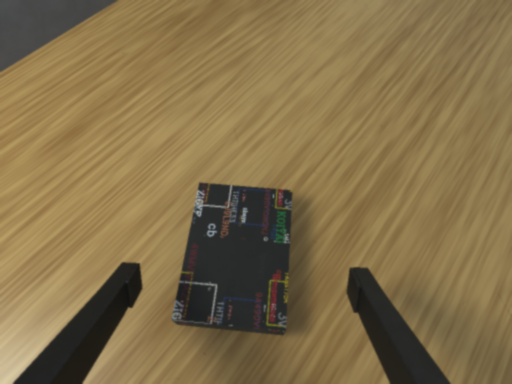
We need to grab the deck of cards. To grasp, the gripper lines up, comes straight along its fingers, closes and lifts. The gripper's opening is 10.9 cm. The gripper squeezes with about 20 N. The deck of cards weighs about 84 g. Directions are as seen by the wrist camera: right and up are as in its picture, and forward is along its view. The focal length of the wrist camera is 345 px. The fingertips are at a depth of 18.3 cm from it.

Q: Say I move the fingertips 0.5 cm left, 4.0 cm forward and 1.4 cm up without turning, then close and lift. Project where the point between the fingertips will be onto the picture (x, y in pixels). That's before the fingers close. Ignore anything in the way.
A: [239, 239]

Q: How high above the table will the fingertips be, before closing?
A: 1.3 cm

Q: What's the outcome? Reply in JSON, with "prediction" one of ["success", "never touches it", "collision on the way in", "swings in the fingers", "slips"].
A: {"prediction": "success"}

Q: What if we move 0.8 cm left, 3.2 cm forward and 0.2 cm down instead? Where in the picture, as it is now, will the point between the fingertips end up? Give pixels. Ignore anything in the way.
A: [233, 268]

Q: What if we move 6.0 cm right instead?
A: [358, 277]

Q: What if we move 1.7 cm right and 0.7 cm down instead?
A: [277, 291]

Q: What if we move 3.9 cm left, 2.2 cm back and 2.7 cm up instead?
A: [158, 231]

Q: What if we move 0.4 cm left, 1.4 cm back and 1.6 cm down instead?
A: [234, 317]

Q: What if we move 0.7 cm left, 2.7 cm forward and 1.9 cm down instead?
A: [233, 297]

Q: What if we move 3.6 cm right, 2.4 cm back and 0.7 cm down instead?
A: [321, 306]
